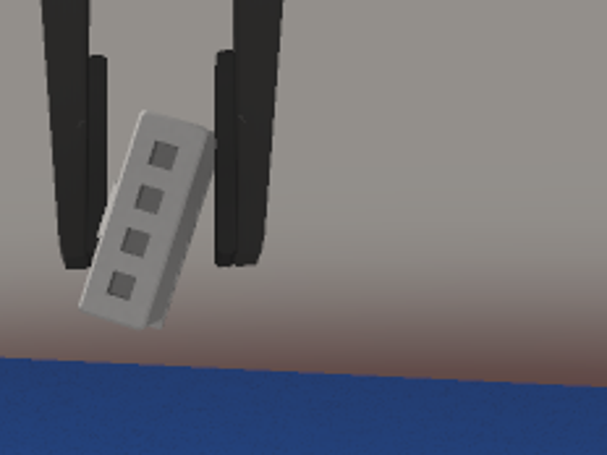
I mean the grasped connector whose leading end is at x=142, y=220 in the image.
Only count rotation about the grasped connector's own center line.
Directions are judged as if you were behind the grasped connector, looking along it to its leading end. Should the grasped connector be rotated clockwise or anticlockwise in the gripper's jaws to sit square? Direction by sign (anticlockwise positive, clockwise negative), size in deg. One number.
-18
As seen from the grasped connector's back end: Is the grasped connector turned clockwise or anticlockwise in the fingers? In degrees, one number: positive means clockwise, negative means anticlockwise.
-18
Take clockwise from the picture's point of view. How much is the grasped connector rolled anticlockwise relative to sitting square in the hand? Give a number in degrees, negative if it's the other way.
-18
